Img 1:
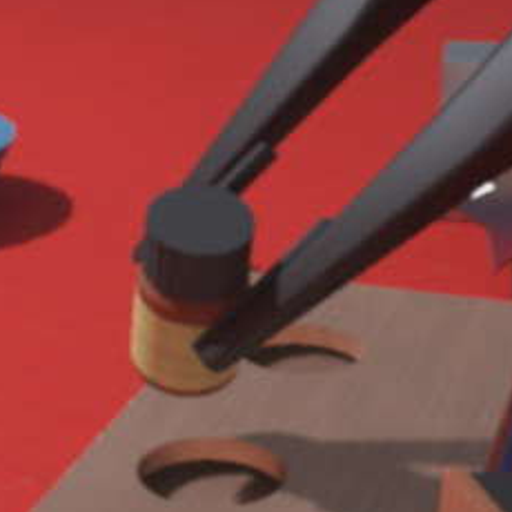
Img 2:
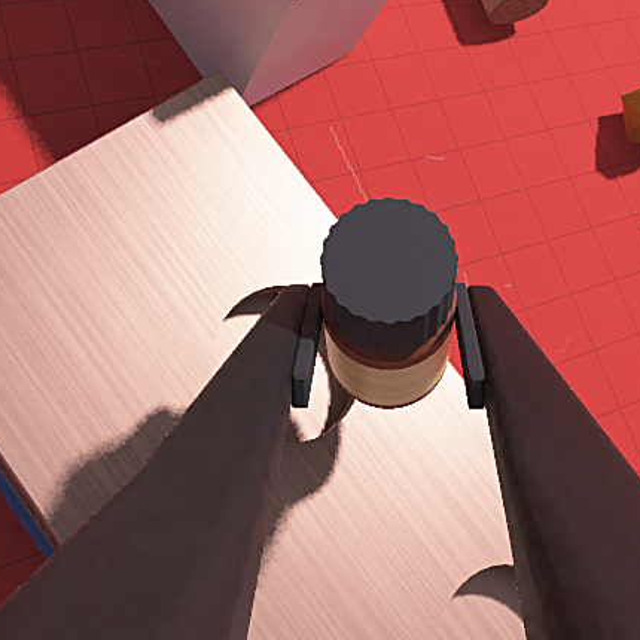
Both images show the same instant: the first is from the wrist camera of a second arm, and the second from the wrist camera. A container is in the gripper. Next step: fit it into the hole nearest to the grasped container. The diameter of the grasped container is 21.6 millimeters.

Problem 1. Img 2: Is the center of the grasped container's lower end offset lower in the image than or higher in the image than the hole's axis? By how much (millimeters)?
lower, 1.3 mm
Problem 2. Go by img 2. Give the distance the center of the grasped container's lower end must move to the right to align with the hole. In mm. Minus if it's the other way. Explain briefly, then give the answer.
Leading end at (388, 352), hole at (289, 360)
Gap along the axis ≈ 17.2 mm
Pushed straight in, it lands at (356, 374)
Its miss has a component of 67.7 px to the right
Scale that way ≈ 4.97 px/mm
Offset = 67.7 / 4.97 = 13.6 mm
So: -13.6
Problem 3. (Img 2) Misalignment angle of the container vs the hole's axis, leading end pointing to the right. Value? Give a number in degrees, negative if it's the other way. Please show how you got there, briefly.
Leading end at (388, 352)
30 mm back along its center line: (388, 282)
If it were straight, that would be at (457, 306)
The difference has a component of 63.7 px to the left
At about 5.97 px/mm, that's 63.7 / 5.97 = 10.7 mm
Its tail end leans asin(10.7 / 30) = 21° that way, so its leading end points to the right
So: 21
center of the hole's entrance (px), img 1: (211, 470)
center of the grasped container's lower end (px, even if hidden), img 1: (184, 365)
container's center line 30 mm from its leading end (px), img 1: (196, 253)
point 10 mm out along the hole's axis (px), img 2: (304, 348)
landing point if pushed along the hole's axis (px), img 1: (184, 441)
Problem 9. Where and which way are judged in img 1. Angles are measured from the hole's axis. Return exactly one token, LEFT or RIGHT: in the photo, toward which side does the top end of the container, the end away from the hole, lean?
RIGHT
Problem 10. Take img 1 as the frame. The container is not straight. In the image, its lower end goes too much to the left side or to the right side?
left
